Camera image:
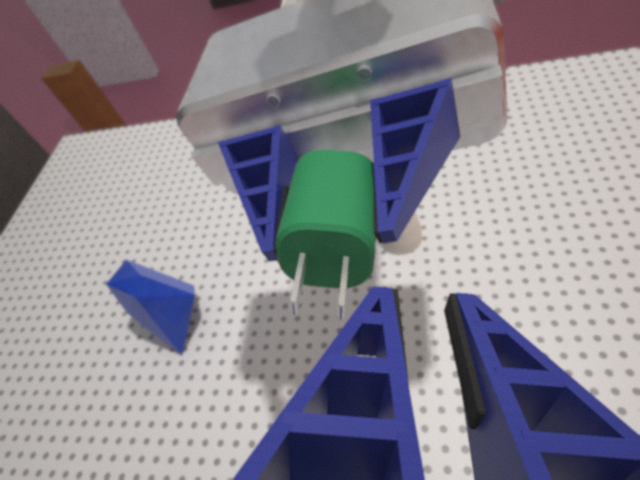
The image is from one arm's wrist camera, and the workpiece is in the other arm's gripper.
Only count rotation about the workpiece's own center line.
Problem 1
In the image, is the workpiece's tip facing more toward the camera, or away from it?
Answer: Toward

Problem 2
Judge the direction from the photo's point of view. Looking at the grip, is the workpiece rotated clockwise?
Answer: Yes

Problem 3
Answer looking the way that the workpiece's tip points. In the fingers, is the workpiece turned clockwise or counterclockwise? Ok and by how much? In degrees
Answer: 19° counterclockwise

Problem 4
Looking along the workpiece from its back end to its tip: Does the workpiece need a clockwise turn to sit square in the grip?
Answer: Yes
